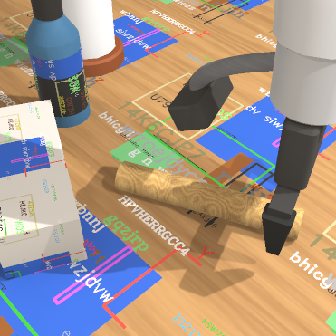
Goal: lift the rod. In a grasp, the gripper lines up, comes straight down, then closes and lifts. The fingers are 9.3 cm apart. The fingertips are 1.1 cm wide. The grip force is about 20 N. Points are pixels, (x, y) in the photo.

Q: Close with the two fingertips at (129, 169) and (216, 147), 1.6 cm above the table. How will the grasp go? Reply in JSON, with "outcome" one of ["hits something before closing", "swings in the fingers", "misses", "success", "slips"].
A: {"outcome": "hits something before closing"}
